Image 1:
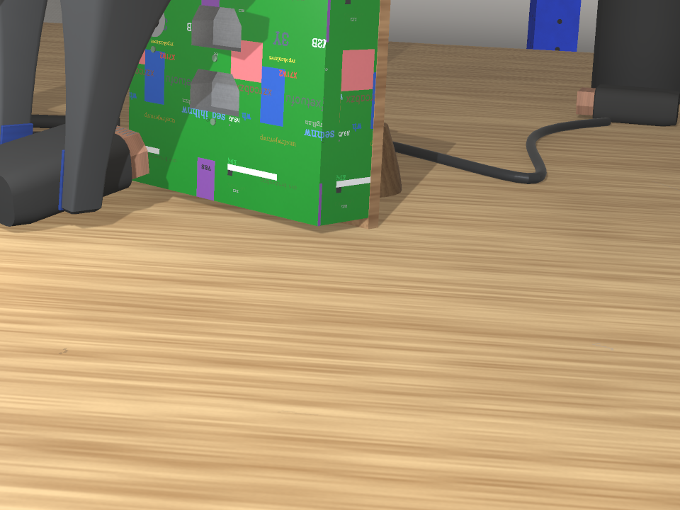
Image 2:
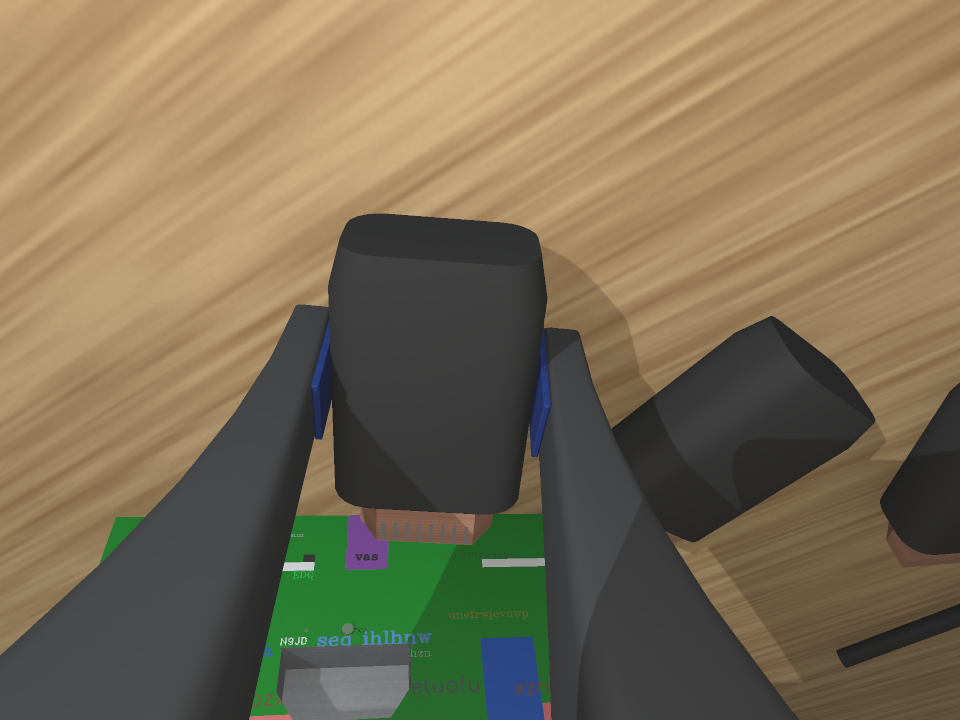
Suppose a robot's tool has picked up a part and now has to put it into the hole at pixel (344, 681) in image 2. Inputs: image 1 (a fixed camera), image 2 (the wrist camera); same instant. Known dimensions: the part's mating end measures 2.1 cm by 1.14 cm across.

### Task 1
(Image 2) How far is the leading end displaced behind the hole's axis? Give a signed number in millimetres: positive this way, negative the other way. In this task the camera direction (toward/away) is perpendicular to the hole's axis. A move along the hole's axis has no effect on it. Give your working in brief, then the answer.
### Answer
Image 2: leading end at (426, 517), hole at (344, 681)
Image 1: leading end at (124, 145), hole at (214, 91)
Let g be the gap along the axis, d the offset away from image 2's camera, and s the offset to the right in image 2
s ≈ 12.2 mm
In image 2 it looks 22.2 mm out along the axis: 0.39 g + 0.91 d - 0.11 s = 22.2
In image 1 it looks 26.9 mm out along the axis: 0.75 g + 0.11 d + 0.65 s = 26.9
Solving: g = 22.9 mm, d = 16.0 mm
Answer: 16.0

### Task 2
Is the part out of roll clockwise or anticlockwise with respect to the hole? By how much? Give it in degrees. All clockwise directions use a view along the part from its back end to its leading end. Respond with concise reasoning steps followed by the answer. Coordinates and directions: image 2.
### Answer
Across its leading end, its midline runs from (360, 513) to (491, 520)
Matched to the hole, that would run from (360, 518) to (491, 516)
So it's rolled about 6° clockwise
Answer: clockwise, 6°

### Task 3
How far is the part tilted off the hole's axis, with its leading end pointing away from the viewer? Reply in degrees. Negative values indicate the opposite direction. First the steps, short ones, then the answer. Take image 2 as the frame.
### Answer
If it were straight, the part would be seen about 35° from end-on
It's seen about 46° from end-on
Its back end leans 46 - 35 = 11° away from the viewer, so its leading end points toward the viewer
Answer: -11
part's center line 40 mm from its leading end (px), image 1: (9, 185)
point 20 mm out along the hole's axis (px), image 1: (161, 95)
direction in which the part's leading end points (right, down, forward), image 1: [0.68, -0.32, 0.66]
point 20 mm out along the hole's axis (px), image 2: (341, 622)
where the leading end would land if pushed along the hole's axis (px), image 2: (419, 589)
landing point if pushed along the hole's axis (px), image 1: (185, 140)
